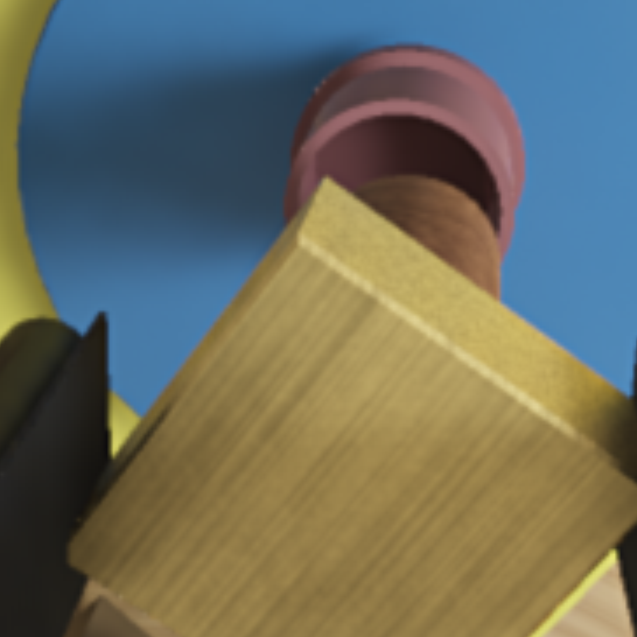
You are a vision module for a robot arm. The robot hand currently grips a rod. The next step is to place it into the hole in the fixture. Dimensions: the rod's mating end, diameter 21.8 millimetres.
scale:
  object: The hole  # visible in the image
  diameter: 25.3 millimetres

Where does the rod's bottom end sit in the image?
(407, 264)
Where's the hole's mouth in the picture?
(399, 212)
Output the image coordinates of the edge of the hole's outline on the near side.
(415, 114)
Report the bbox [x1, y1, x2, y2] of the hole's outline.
[297, 113, 501, 307]
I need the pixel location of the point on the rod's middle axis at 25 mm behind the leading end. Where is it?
(389, 352)
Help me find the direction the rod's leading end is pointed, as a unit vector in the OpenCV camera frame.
[0.05, -0.31, 0.95]
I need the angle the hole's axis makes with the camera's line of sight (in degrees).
18 degrees
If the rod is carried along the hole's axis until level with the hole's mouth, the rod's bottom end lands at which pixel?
(411, 236)
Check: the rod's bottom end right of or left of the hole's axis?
Right
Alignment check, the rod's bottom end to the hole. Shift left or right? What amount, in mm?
Left, 2.0 mm
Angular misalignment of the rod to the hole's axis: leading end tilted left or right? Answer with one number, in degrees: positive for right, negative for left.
1
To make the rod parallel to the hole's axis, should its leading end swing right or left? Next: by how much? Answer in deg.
Left, 1 degree
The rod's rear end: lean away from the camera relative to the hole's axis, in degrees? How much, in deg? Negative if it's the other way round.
0
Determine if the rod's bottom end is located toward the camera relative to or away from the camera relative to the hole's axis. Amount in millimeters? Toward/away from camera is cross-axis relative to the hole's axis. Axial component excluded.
Away, 2.8 mm
